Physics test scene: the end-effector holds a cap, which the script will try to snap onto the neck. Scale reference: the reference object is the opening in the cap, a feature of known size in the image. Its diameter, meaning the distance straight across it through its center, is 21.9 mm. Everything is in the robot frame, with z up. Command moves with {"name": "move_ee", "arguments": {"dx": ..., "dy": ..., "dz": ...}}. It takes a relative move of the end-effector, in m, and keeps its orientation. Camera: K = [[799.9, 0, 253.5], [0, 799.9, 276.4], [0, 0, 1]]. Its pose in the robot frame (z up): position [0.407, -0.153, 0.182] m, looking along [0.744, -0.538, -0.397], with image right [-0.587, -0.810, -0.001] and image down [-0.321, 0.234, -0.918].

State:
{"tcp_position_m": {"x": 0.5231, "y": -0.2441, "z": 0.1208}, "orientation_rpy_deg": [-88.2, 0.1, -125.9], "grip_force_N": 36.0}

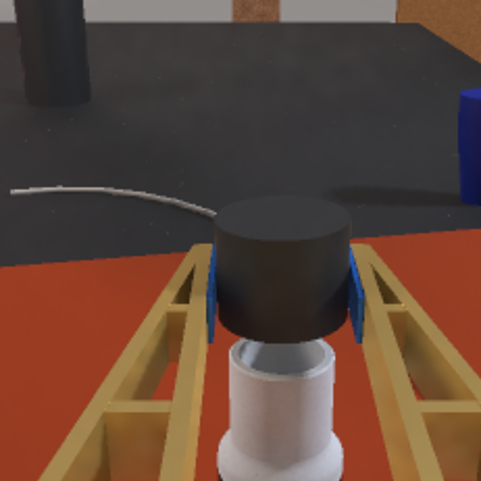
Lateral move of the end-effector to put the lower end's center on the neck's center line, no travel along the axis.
{"name": "move_ee", "arguments": {"dx": 0.0007, "dy": -0.0005, "dz": 0.0000}}
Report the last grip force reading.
36.0 N
